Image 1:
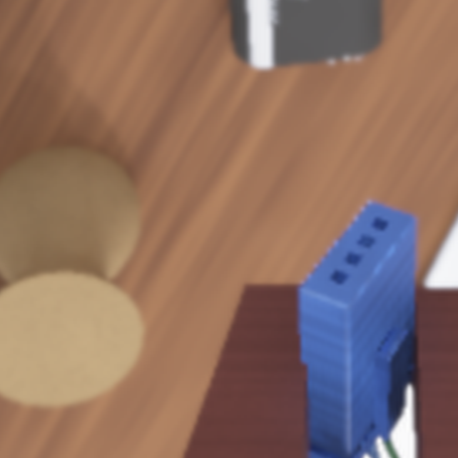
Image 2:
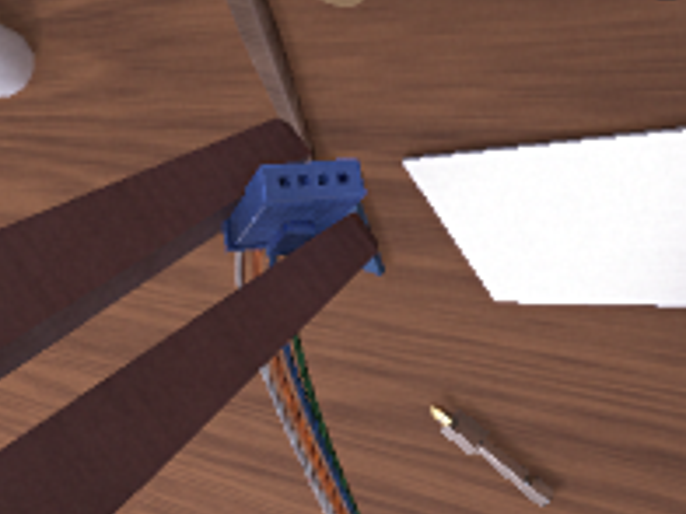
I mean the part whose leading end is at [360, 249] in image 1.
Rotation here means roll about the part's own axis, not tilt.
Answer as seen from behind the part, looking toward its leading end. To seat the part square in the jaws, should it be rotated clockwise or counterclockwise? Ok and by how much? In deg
clockwise, 27.9°
